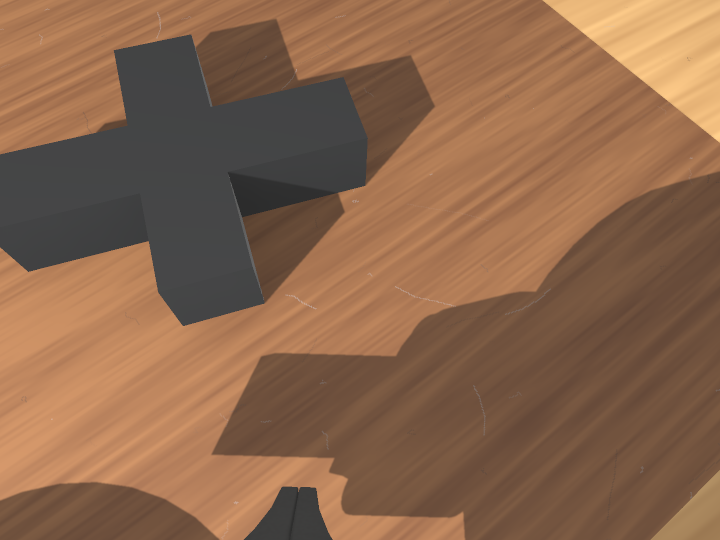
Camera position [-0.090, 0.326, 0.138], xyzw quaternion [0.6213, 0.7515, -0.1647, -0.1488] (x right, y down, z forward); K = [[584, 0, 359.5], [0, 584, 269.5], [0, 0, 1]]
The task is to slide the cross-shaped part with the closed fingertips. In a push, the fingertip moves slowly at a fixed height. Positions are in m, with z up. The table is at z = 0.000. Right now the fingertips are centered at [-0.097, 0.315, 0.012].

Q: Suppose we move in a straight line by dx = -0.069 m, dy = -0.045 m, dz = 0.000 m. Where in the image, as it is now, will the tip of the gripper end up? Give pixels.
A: [189, 184]

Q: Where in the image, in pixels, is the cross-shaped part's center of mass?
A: [187, 173]

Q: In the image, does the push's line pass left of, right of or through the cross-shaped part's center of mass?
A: Through it

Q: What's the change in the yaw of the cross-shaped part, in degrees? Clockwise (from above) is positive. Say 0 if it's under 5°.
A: 0
